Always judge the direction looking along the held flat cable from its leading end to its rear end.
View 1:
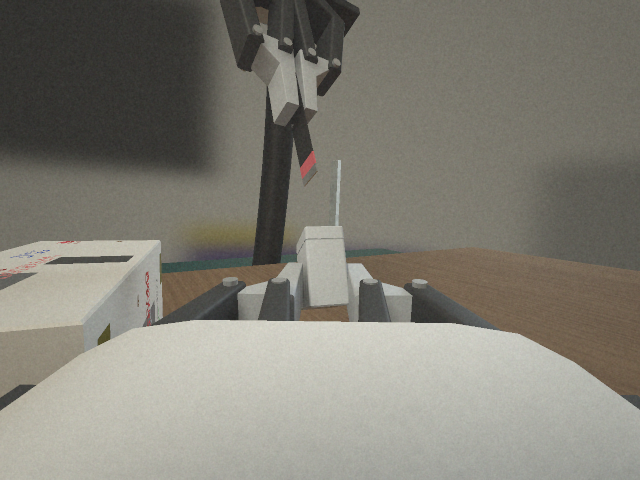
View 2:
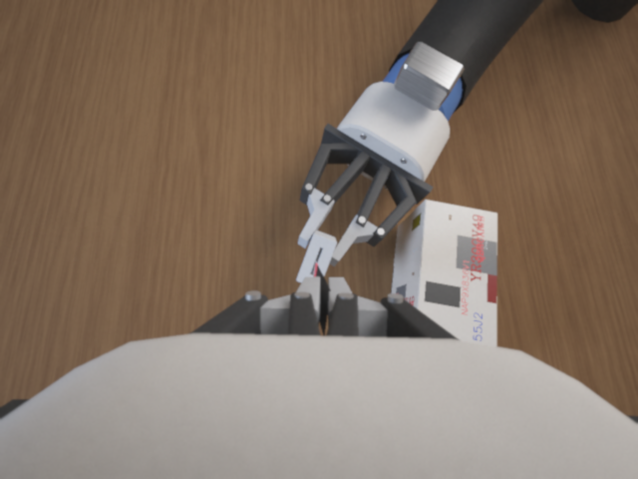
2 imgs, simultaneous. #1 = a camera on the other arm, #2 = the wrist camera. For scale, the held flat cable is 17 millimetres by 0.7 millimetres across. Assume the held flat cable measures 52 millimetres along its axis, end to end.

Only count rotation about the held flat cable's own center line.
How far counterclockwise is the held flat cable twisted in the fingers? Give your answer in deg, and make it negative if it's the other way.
6.9
